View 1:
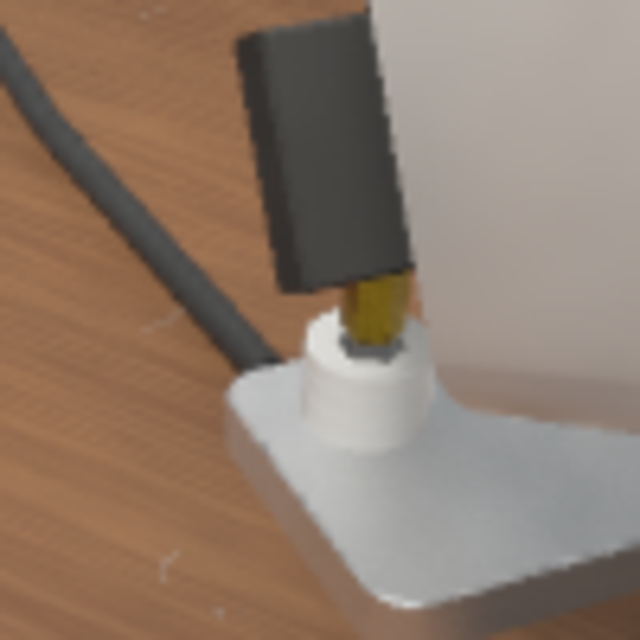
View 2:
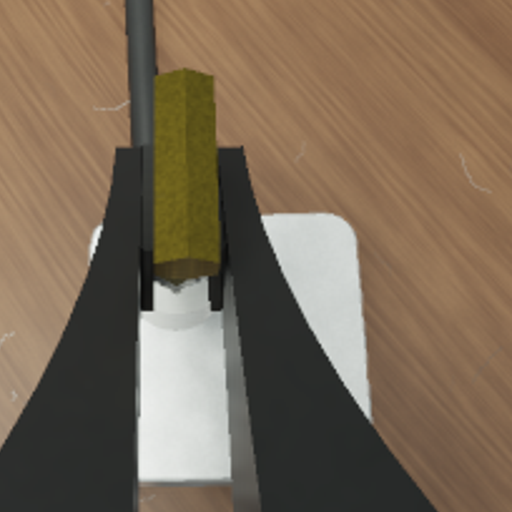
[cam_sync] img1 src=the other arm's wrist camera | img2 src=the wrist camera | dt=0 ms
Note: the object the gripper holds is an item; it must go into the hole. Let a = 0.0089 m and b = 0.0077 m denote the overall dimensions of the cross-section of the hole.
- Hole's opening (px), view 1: (370, 343)
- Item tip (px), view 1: (371, 331)
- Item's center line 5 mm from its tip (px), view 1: (374, 298)
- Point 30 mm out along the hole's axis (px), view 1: (390, 137)
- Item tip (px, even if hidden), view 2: (176, 264)
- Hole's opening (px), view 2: (176, 267)
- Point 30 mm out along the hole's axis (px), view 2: (180, 202)
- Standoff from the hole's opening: 1.9 mm
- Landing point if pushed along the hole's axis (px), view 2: (176, 267)
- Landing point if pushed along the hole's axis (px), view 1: (370, 343)
